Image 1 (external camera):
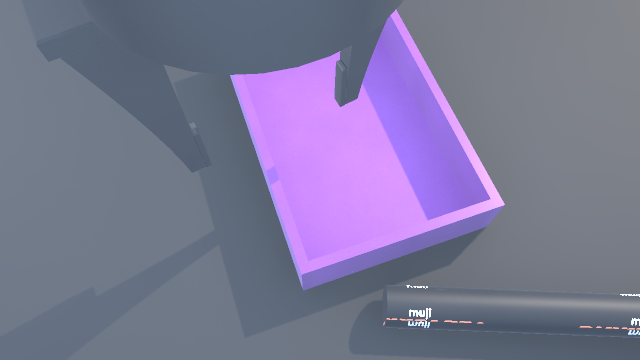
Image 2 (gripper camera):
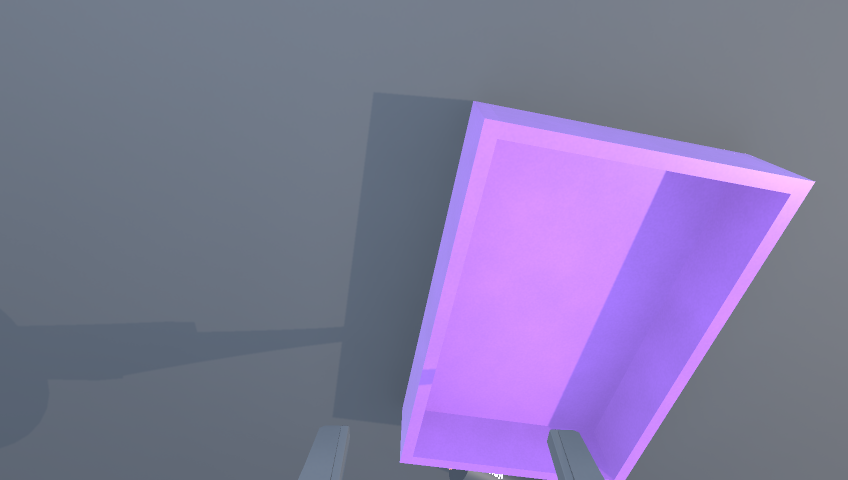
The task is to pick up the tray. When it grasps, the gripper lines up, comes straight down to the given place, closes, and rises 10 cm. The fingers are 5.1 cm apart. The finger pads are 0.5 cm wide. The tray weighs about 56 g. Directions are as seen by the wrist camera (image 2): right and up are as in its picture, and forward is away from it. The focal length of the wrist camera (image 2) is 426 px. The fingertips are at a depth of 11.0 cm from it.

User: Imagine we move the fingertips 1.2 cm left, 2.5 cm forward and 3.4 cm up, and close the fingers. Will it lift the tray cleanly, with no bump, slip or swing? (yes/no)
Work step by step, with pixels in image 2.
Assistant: Open fingertips: (325, 285) and (486, 289)
Their height above the table: 0.9 cm
Way in: clear.
The fingers overlap it by 1.5 cm from their tips.
Width at the pads: 0.4 cm
Once gripped, the pads press on it head-on.
Weight: about 56 g
Center of mass: (554, 315), 4.0 cm horizontally from the middle of where it's gripped
The pads can hold that.
Answer: yes

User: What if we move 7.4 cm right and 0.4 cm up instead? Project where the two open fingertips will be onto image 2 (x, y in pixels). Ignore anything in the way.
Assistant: (637, 416) and (833, 420)

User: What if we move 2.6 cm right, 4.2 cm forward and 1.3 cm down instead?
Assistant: (442, 415) and (585, 418)

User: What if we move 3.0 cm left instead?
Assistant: (233, 432) and (432, 435)

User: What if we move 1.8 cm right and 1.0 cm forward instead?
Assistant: (419, 415) and (600, 418)
